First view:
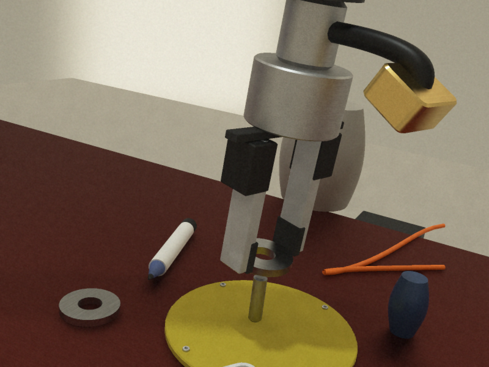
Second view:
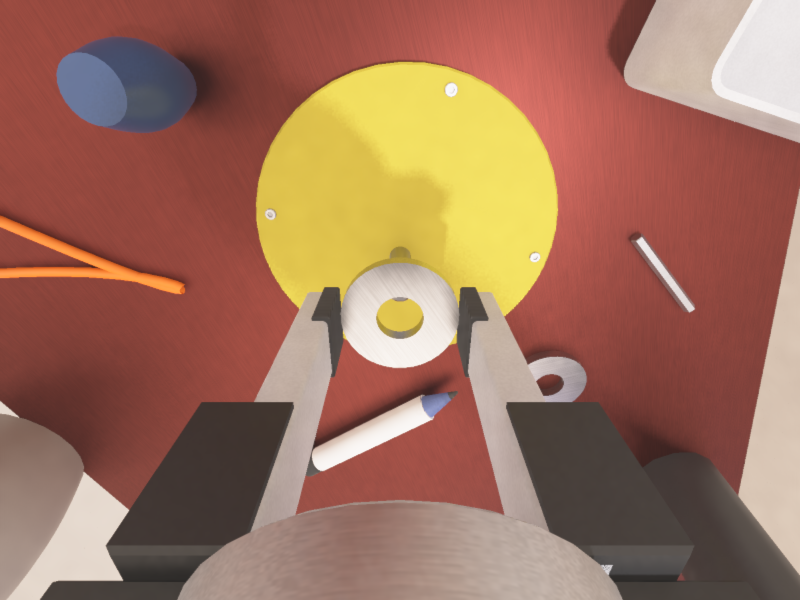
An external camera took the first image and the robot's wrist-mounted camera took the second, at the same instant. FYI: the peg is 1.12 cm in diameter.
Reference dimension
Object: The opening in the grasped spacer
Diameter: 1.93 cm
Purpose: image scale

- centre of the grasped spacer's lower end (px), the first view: [262, 260]
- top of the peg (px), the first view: [260, 276]
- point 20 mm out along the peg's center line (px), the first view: [263, 253]
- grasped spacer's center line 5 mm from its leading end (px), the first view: [263, 254]
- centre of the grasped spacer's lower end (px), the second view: [399, 311]
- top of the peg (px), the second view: [400, 292]
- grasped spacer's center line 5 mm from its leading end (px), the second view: [400, 317]
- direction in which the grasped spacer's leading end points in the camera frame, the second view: [0.00, -0.43, 0.90]
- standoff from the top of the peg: 13.7 mm
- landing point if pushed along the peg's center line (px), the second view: [400, 294]
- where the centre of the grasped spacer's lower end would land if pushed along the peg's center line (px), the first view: [259, 275]
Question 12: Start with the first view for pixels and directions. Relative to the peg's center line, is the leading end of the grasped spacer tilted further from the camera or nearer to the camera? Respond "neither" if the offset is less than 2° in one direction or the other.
further
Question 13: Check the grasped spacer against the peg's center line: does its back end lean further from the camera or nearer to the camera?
nearer
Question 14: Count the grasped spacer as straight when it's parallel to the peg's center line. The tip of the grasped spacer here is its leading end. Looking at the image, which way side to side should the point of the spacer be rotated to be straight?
Right
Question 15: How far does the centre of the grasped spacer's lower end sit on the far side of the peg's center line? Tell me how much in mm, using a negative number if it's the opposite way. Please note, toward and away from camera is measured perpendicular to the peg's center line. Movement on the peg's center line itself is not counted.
0.7
